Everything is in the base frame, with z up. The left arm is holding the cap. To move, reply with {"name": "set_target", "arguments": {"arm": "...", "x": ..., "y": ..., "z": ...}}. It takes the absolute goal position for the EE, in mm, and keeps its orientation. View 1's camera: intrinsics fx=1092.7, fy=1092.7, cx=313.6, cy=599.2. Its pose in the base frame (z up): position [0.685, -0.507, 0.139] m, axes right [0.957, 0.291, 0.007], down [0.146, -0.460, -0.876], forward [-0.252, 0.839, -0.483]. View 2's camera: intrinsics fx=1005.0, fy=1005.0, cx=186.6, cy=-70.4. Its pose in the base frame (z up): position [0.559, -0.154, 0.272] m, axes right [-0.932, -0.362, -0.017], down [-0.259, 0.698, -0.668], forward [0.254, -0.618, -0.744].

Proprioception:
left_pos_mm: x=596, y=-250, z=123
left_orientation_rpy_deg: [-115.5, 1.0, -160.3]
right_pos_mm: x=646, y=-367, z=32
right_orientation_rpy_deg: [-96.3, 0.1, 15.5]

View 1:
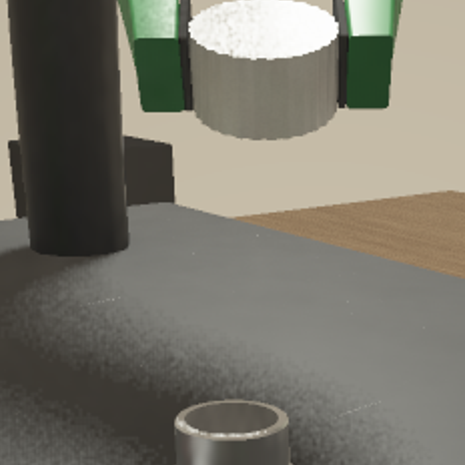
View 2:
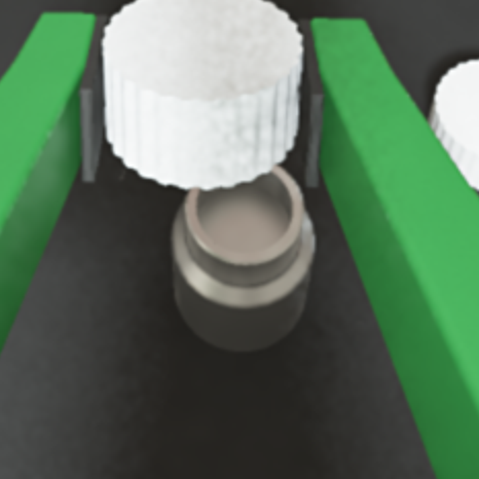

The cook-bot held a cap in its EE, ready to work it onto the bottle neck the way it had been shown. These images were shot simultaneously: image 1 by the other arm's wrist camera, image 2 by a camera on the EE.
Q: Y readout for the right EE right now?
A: -367 mm
